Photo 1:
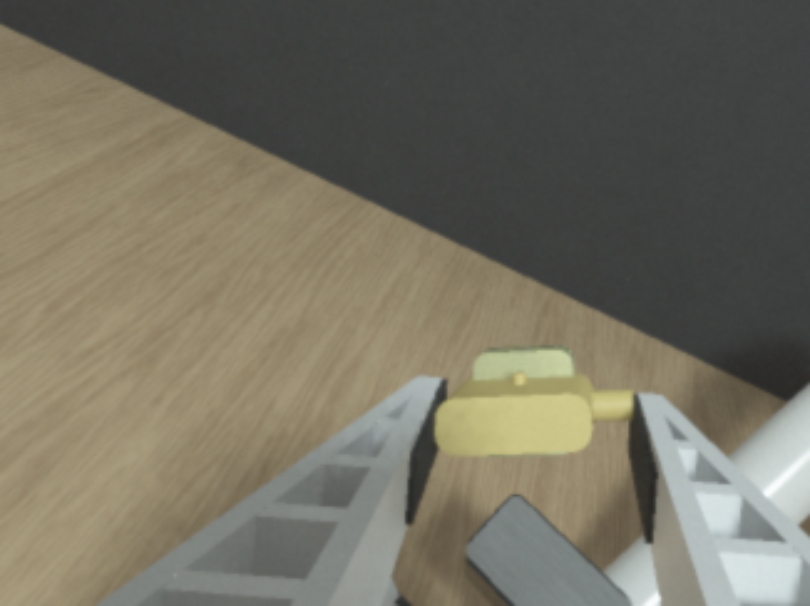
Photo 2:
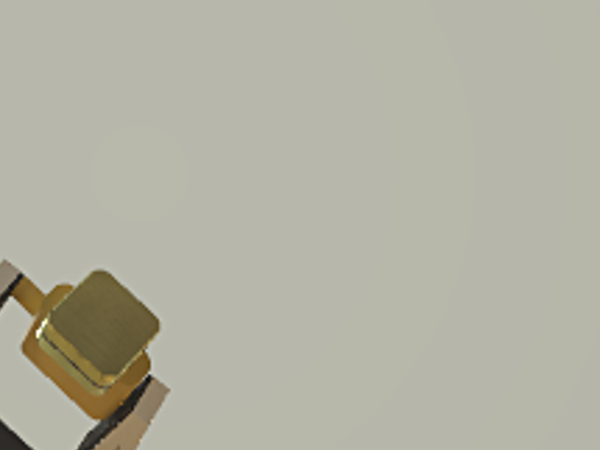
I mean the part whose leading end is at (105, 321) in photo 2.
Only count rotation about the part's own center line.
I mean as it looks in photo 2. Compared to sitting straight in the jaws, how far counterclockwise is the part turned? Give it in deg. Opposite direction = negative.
-7
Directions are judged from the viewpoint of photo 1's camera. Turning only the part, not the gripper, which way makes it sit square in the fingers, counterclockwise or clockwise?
clockwise
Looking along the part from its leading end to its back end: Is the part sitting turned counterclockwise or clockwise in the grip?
clockwise
